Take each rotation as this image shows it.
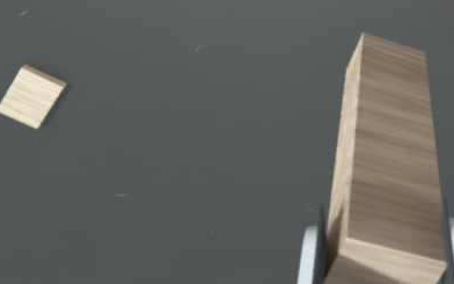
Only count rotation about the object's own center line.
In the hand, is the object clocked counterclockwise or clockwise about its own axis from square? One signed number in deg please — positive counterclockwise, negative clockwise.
-22

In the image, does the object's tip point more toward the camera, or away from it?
Away
